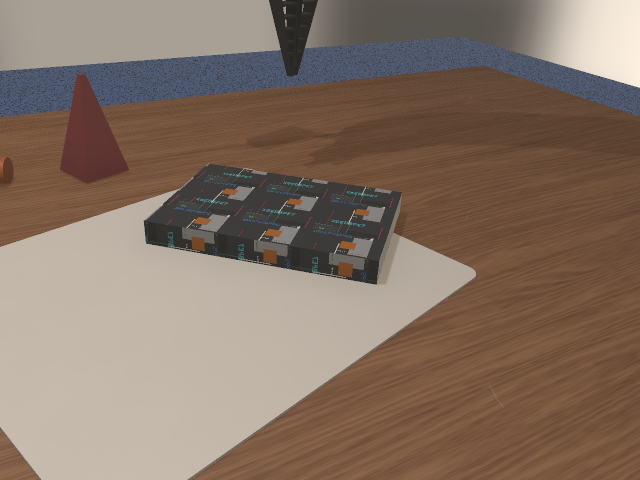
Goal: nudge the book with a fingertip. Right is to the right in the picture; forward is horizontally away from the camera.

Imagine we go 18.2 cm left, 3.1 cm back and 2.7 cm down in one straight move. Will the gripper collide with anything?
No
